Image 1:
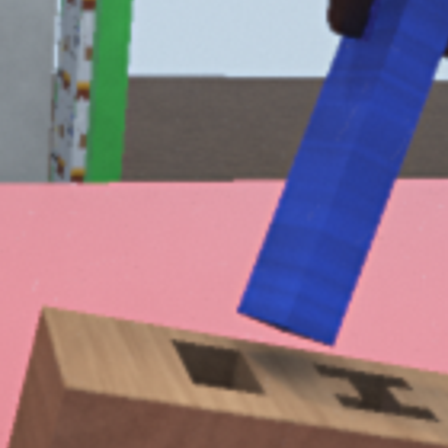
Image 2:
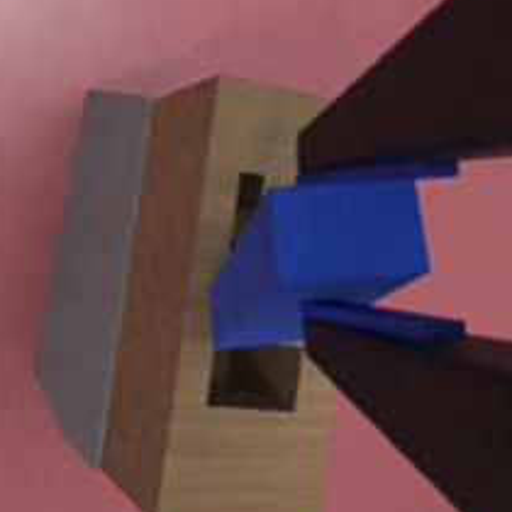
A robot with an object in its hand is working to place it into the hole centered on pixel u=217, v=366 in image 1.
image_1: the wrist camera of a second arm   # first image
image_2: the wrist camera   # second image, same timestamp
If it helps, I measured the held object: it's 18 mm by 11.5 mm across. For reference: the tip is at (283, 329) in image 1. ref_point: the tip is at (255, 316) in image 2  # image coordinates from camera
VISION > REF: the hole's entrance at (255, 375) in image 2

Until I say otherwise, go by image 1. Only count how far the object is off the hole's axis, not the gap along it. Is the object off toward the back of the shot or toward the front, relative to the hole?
Toward the back
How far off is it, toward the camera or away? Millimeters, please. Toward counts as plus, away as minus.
-9.4 mm
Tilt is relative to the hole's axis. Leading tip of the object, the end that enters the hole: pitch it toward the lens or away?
Away
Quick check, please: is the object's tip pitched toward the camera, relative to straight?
Yes
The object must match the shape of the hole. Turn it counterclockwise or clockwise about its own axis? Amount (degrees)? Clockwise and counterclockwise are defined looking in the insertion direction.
11° clockwise
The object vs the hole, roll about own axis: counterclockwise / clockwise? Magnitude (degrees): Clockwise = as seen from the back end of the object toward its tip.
11° counterclockwise
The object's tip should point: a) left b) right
b
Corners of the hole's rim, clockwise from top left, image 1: (170, 339), (239, 350), (267, 396), (193, 384)
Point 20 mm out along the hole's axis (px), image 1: (245, 265)
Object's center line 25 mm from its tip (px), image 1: (330, 206)
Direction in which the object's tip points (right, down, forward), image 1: [-0.36, 0.92, -0.12]
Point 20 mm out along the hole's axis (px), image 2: (301, 393)
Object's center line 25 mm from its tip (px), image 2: (277, 295)
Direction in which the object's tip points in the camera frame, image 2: [-0.11, 0.27, 0.96]
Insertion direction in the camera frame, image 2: [-0.38, 0.03, 0.92]
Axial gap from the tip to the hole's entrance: 7.3 mm
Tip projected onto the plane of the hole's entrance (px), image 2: (240, 312)
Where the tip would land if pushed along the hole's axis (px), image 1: (273, 365)
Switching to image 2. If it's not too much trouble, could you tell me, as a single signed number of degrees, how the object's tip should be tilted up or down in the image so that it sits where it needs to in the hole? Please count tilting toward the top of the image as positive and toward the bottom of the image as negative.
+8°
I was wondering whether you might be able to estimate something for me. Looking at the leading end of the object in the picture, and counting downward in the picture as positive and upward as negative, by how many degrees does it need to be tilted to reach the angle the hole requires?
-8°
